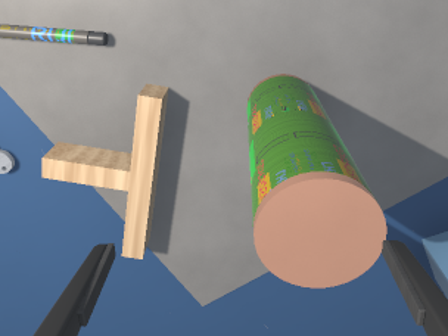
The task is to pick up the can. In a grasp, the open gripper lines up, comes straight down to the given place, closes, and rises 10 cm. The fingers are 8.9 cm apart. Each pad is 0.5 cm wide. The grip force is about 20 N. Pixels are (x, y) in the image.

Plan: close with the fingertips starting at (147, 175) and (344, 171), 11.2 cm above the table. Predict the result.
A finger hits the can on the way in.
